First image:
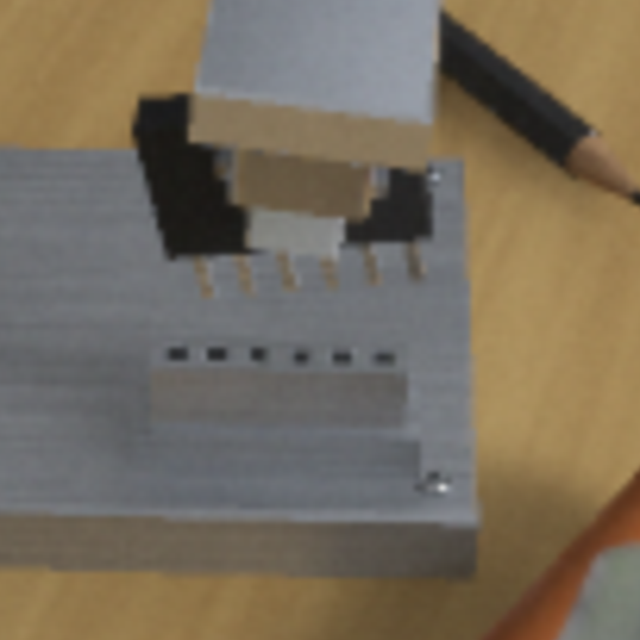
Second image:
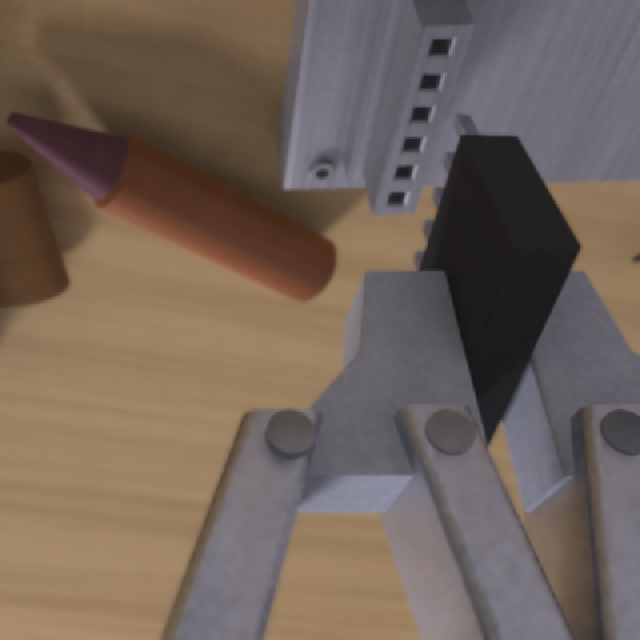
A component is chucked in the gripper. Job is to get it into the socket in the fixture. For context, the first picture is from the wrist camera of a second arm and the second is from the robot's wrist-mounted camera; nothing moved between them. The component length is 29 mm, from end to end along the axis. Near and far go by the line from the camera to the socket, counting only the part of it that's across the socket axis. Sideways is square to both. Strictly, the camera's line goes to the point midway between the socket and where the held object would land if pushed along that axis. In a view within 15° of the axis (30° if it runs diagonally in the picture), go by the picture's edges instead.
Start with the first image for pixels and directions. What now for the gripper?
Tilt the component's rear end 10° right, pivoting on its leading end. Twist it 3° counterclockwise, as seen from its rear end. Shift the component 4 mm left and 1 mm closer to the camera. Then guide it straight in.
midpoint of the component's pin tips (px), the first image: [312, 285]
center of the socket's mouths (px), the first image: [279, 354]
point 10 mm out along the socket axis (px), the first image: [279, 293]
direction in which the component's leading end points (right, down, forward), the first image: [0.09, 0.73, 0.68]
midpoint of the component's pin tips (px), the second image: [434, 208]
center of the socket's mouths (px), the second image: [417, 130]
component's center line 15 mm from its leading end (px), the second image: [463, 283]
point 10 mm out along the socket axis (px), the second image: [433, 183]
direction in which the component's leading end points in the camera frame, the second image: [0.04, -0.67, 0.74]
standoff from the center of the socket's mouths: 11 mm
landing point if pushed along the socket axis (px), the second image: [418, 153]
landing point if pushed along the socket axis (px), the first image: [311, 349]
